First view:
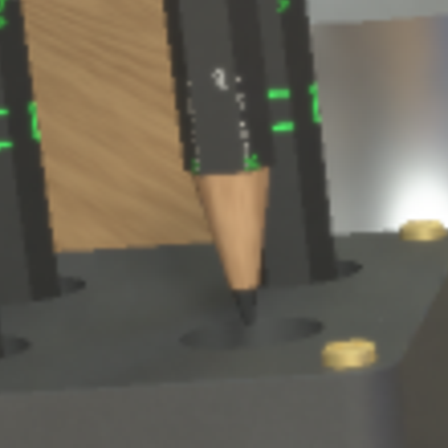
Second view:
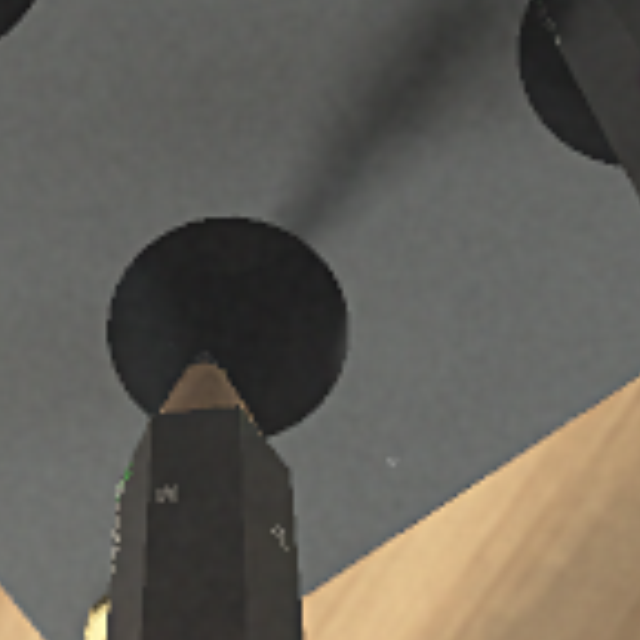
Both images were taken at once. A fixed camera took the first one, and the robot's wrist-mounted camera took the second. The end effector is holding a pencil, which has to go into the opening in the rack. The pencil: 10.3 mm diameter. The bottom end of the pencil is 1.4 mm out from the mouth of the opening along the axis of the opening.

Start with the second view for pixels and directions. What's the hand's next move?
It's lined up and straight, so slide it straight in.
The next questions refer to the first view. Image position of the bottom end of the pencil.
[248, 324]
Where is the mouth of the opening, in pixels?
[252, 333]
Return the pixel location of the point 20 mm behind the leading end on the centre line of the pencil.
[227, 146]
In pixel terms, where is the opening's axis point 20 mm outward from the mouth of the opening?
[231, 155]
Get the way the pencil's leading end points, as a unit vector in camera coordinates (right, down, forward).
[0.06, 0.94, 0.33]
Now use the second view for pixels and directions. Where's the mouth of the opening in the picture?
[228, 331]
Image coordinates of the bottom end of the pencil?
[204, 357]
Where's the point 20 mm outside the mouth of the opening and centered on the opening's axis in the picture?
[231, 466]
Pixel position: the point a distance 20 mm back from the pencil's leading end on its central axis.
[204, 497]
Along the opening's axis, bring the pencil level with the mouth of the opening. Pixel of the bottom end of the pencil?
[204, 349]
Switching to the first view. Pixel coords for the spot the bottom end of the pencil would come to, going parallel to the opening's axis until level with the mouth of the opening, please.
[250, 337]
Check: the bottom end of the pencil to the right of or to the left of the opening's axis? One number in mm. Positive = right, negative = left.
-0.3
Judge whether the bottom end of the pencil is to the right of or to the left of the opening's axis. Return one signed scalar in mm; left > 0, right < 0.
0.3
